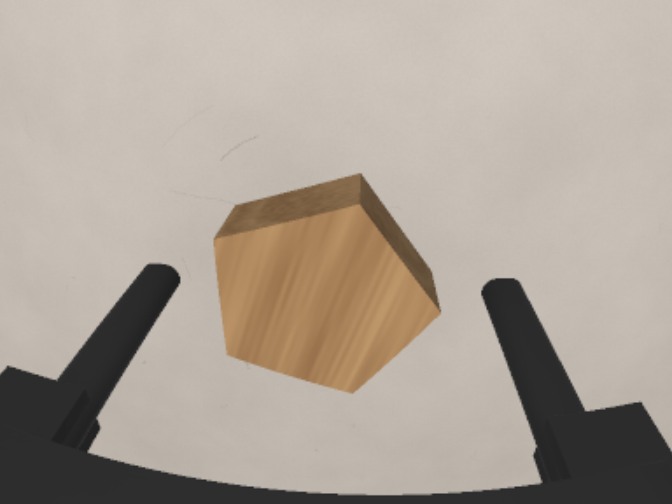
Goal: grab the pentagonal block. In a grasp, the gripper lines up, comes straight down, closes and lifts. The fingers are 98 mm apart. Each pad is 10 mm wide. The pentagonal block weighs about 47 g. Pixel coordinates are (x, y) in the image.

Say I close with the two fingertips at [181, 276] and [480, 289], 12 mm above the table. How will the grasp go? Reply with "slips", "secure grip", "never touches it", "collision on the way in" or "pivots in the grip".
secure grip
